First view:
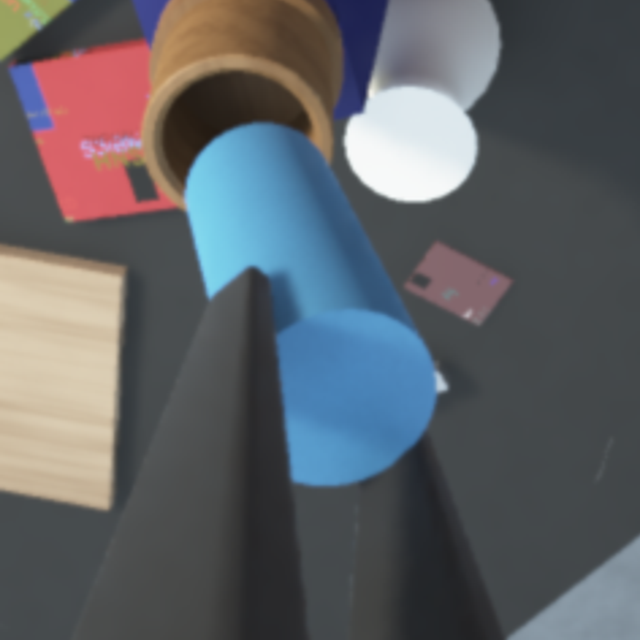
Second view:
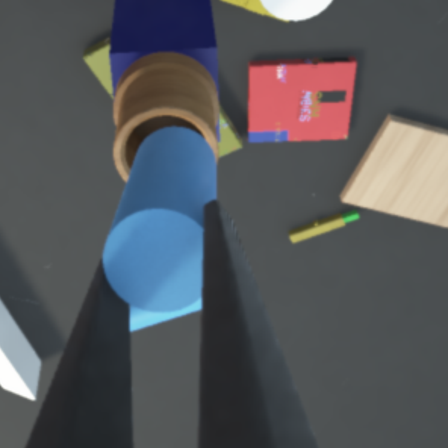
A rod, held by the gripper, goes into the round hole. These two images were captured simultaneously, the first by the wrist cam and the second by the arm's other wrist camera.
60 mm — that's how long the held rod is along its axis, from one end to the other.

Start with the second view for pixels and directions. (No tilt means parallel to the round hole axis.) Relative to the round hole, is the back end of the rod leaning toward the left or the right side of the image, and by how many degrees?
Toward the left side, 3.7 degrees

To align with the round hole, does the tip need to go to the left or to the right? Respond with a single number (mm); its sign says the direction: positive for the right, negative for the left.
-3

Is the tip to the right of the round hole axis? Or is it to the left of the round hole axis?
Right

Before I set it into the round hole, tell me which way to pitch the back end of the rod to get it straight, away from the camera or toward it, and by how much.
Away from the camera by 12.1°

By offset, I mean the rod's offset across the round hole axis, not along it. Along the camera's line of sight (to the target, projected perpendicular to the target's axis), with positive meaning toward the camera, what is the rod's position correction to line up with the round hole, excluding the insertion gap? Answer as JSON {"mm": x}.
{"mm": -4}

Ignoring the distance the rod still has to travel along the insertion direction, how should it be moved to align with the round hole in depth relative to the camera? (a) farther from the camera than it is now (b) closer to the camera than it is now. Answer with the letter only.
a
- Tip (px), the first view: (259, 192)
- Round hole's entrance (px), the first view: (237, 144)
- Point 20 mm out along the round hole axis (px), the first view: (230, 205)
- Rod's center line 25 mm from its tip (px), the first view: (286, 262)
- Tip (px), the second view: (175, 165)
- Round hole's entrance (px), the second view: (166, 154)
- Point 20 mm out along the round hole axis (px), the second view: (166, 190)
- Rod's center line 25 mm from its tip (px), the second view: (170, 198)
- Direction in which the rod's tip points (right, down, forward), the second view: [0.07, -0.24, 0.97]
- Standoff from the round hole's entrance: 13 mm
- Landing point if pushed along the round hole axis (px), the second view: (174, 143)
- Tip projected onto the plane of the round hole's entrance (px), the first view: (262, 153)
